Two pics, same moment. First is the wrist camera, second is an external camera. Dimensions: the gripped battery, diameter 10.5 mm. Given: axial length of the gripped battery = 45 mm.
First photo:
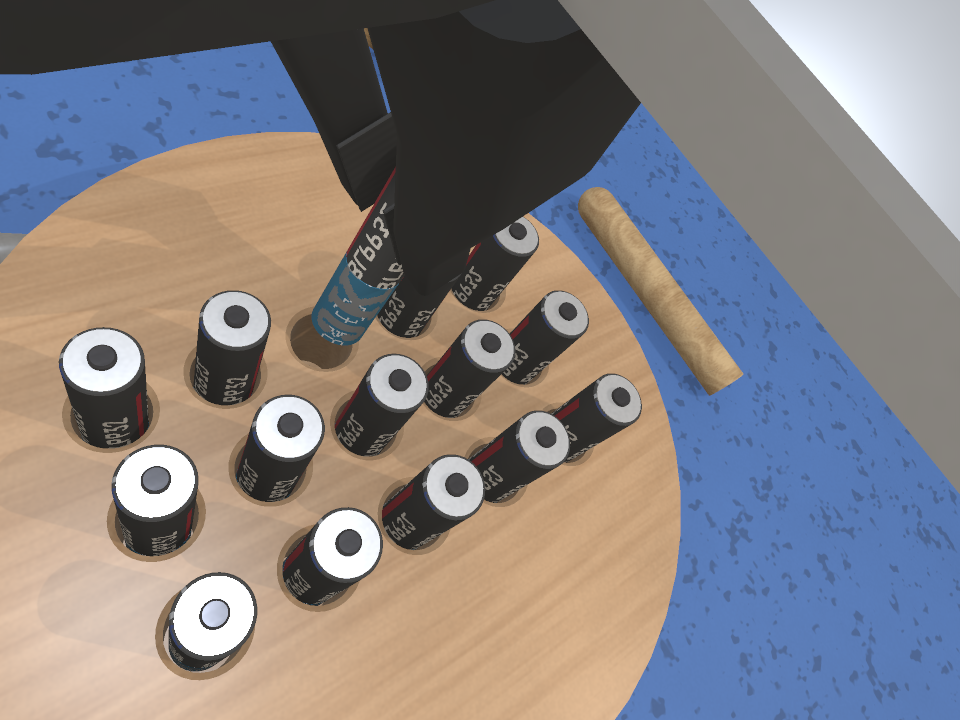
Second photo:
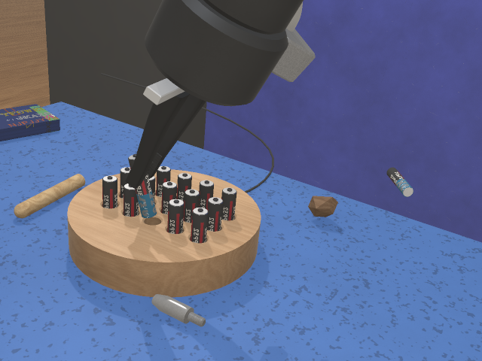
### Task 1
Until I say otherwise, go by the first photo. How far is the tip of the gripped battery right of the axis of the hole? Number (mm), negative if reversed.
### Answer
1.3
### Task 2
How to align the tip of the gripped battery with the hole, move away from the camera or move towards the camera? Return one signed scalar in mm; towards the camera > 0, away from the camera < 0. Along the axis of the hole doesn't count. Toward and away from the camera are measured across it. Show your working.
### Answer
The first photo: bottom at x=337, y=323, hole at x=322, y=338
The second photo: bottom at x=149, y=215, hole at x=152, y=220
Let g be the gap along the axis, d the offset away from the first photo's camera, and s the offset to the right in the first photo
s ≈ 1.3 mm
In the first photo it looks 3.6 mm out along the axis: 0.48 g + 0.88 d - 0.01 s = 3.6
In the second photo it looks 3.5 mm out along the axis: 0.87 g - 0.06 d + 0.49 s = 3.5
Solving: g = 3.4 mm, d = 2.2 mm
Answer: 2.2
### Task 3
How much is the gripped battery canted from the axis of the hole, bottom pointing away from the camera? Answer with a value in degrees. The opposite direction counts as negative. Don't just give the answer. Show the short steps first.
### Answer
If it were straight, the gripped battery would be seen about 30° from end-on
It's seen about 43° from end-on
Its top leans 43 - 30 = 13° away from the camera, so its bottom points towards the camera
Answer: -13
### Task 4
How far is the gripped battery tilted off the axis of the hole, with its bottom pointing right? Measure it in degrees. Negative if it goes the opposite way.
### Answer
-5
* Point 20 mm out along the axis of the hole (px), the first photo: x=345, y=286
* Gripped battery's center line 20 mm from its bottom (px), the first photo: x=379, y=256
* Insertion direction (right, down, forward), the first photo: [-0.38, 0.42, 0.82]
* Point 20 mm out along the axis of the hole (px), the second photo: x=153, y=194
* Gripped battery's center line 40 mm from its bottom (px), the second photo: x=137, y=161
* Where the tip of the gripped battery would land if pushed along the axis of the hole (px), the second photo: x=149, y=219
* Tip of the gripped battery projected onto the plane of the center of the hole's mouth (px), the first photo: x=333, y=331
